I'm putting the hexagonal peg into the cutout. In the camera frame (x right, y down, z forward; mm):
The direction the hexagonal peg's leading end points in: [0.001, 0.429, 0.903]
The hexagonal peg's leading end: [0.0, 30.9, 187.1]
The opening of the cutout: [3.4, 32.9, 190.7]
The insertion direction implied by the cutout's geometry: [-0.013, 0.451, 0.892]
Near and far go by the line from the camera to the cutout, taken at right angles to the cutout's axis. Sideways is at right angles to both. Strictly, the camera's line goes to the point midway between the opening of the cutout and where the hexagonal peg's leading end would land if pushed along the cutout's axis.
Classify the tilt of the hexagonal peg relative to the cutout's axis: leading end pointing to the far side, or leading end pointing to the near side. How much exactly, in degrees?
Far side, 1°
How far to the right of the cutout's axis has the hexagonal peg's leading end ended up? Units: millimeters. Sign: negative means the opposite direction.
-3
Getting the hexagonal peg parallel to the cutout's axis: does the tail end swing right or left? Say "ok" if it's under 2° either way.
ok
